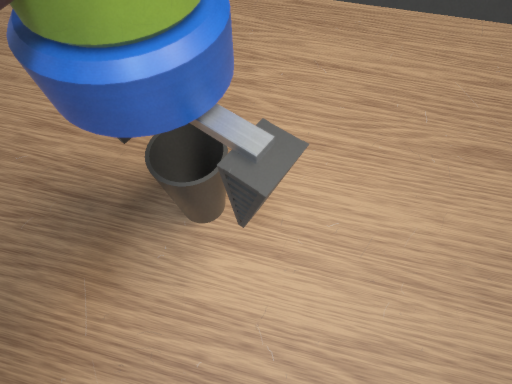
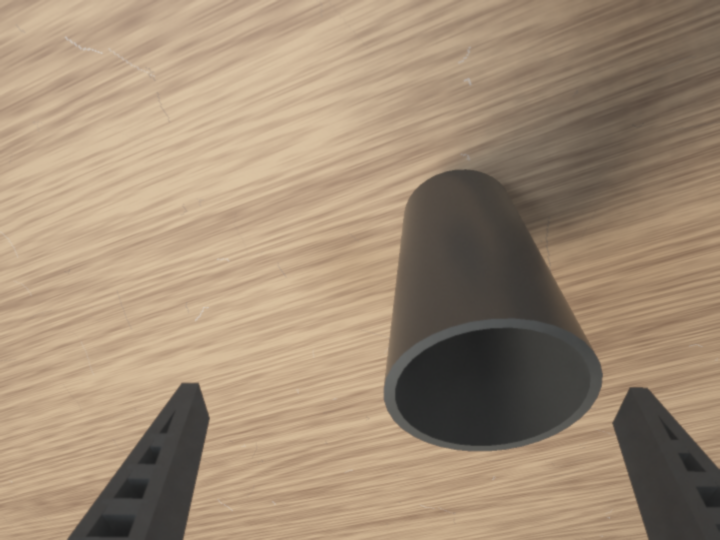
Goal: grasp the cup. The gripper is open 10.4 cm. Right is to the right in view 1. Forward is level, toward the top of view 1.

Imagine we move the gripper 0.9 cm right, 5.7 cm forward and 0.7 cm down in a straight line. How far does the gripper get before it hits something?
All the way
